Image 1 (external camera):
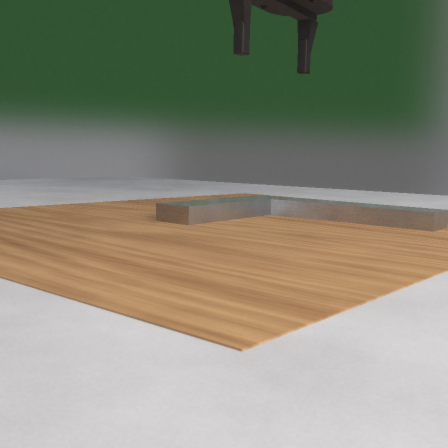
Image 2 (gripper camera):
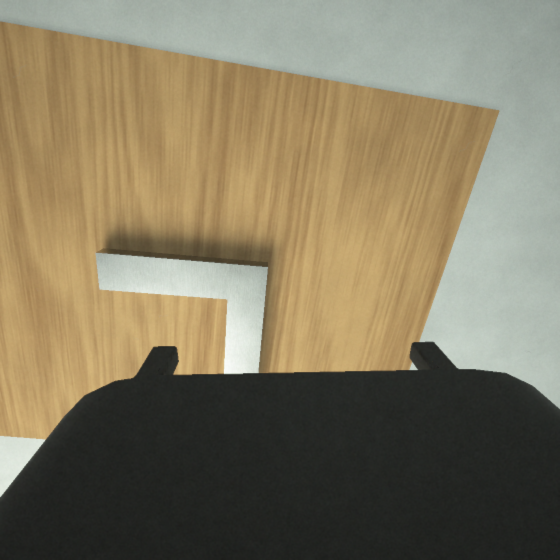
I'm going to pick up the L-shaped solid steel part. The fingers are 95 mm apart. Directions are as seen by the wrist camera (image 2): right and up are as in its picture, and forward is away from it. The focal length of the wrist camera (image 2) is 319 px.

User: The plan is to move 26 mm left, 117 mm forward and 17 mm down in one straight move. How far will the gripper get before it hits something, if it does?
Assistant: All the way

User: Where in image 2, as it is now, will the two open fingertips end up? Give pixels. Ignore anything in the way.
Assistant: (193, 340) and (315, 338)

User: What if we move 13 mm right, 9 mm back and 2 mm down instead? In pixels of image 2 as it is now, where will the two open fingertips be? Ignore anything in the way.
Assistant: (204, 365) and (452, 360)
